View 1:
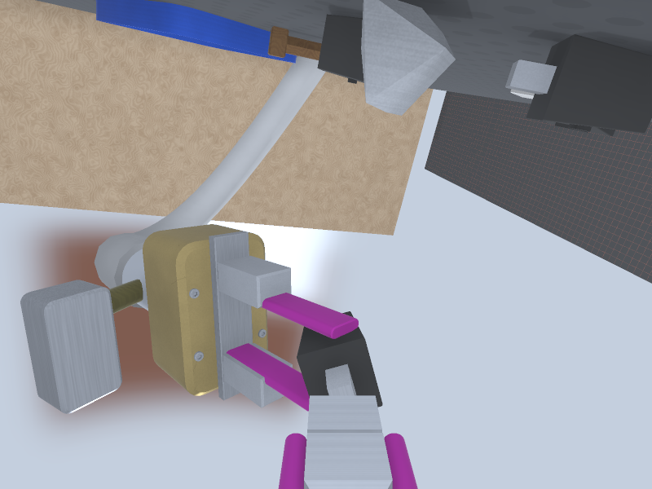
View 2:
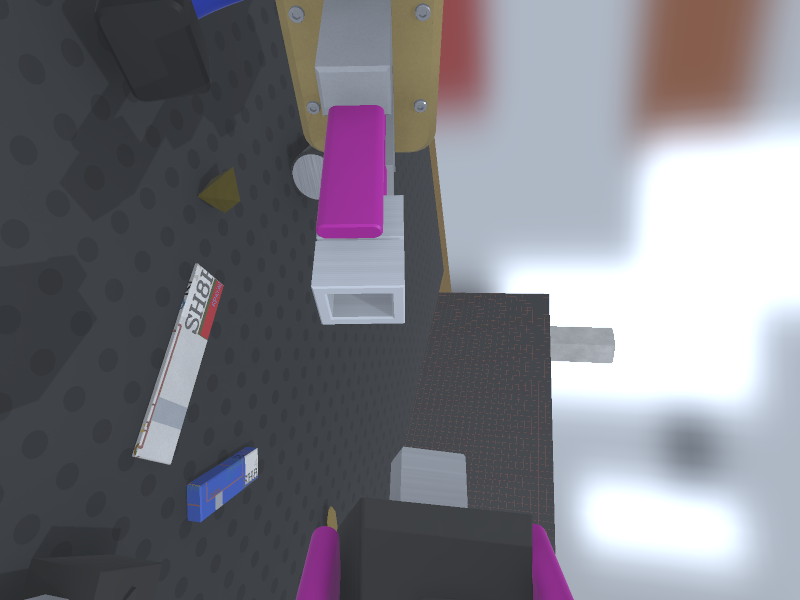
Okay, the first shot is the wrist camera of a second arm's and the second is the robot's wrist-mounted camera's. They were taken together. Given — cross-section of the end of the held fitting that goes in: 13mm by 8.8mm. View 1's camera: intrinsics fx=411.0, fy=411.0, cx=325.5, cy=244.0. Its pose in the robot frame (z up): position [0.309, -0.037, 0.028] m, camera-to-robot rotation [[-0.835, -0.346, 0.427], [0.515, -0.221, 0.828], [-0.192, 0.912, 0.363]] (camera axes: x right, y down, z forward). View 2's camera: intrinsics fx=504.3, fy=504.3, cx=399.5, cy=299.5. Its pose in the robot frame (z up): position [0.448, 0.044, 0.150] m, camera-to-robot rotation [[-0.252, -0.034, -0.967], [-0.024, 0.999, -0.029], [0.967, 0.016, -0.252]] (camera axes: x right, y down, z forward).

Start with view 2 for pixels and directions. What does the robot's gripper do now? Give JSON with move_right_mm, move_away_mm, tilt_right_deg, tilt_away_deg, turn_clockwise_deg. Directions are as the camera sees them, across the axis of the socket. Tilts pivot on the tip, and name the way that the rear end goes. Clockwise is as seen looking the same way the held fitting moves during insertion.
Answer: {"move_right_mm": -14.6, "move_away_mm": -1.7, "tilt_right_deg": 2, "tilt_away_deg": 3, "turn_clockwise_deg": -15}

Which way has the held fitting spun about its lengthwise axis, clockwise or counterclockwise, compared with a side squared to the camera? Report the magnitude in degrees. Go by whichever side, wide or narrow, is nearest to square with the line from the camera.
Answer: 17° clockwise

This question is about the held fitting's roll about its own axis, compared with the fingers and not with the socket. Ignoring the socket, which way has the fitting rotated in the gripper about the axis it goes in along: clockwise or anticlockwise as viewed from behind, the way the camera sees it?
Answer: clockwise

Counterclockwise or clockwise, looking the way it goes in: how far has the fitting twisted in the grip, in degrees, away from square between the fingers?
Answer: clockwise, 15 degrees
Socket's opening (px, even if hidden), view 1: (342, 431)
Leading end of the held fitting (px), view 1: (343, 402)
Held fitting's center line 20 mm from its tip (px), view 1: (339, 370)
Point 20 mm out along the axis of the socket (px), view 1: (339, 388)
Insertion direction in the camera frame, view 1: [0.00, 0.21, -0.98]
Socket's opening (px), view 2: (360, 307)
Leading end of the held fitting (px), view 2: (427, 457)
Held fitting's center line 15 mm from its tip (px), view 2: (427, 537)
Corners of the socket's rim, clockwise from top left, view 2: (326, 295), (391, 294), (392, 317), (332, 318)
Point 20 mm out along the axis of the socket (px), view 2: (357, 385)
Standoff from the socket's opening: 34.8 mm
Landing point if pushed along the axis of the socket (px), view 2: (421, 310)
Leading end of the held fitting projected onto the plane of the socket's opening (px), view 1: (349, 478)

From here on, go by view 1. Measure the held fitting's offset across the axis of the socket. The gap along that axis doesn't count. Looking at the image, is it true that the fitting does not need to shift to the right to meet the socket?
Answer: Yes

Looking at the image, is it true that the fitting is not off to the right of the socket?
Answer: No
